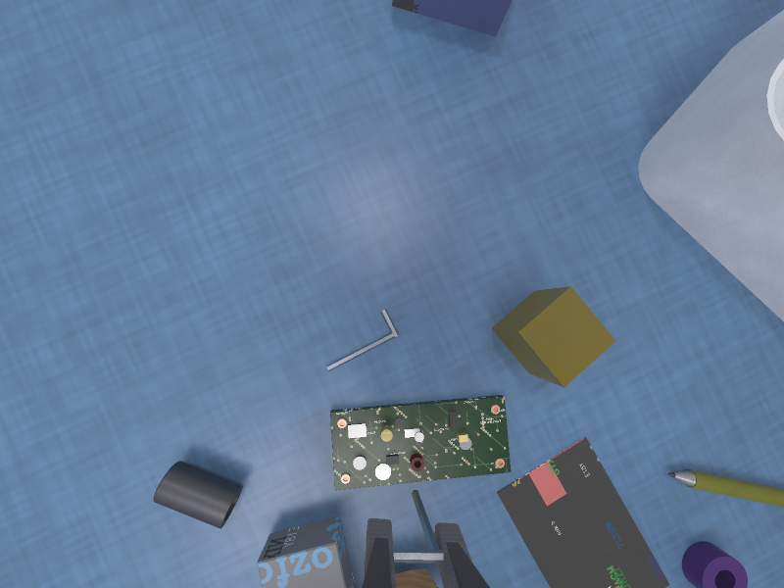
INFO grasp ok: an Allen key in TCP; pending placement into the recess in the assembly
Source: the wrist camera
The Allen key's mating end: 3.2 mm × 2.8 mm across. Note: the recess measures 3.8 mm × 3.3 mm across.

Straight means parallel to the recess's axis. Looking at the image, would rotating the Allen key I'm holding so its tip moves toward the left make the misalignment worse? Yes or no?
Yes
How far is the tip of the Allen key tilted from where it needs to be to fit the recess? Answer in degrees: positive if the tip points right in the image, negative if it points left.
-3°
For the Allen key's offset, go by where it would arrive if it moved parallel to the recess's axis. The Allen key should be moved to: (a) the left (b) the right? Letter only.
b
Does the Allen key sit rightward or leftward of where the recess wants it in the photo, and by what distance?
Leftward, 4 mm
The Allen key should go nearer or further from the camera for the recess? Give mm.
Further, 1 mm.
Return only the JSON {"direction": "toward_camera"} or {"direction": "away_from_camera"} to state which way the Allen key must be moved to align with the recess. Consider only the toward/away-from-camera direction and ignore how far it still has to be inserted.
{"direction": "away_from_camera"}
